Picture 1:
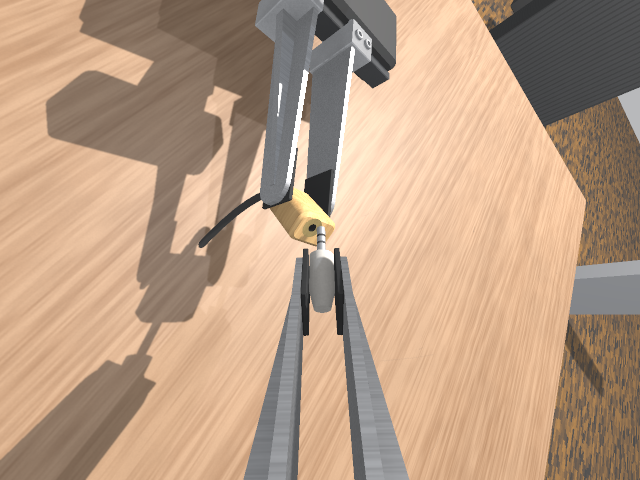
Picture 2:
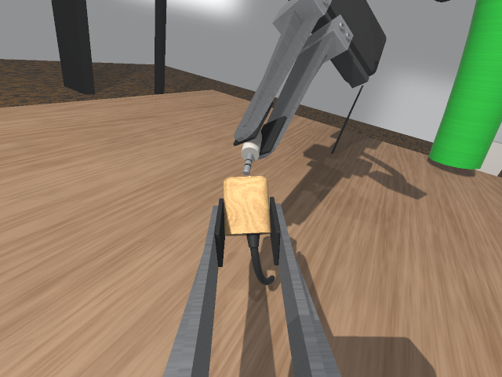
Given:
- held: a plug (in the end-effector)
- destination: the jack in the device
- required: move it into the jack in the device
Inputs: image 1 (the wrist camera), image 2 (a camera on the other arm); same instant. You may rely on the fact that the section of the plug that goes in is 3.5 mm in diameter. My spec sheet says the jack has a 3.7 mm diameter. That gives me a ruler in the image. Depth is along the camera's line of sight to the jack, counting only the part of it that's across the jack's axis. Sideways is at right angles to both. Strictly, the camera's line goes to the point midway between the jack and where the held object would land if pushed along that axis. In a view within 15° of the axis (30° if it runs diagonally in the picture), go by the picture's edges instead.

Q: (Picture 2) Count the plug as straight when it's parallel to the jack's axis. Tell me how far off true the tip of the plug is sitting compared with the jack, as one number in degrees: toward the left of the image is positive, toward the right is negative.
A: 10.0°
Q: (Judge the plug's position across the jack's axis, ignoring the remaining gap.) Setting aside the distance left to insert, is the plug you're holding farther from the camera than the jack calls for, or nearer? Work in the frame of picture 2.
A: Nearer
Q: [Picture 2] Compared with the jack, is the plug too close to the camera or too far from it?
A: Too close
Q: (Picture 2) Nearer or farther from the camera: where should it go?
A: farther
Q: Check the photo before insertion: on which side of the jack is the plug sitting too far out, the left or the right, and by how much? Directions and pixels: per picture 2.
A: The left, 1.9 mm
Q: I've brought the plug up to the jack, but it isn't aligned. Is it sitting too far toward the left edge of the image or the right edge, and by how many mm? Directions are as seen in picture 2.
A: The left edge, 1.9 mm
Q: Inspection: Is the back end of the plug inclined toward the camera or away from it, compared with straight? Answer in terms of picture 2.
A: The back end is inclined 28.8° away from the camera.
